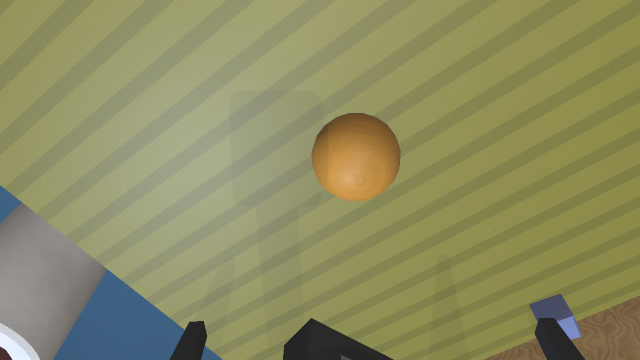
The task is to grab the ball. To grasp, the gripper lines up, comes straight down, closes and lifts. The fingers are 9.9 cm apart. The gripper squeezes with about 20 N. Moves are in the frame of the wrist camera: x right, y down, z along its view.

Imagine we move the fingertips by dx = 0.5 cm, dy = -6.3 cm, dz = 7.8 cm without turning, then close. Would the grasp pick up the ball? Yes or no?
Yes

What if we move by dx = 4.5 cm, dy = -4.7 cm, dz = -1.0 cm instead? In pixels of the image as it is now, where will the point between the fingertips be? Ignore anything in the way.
(536, 169)

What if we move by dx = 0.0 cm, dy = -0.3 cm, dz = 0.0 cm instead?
(369, 315)

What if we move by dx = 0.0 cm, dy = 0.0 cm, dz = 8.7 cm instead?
(350, 270)
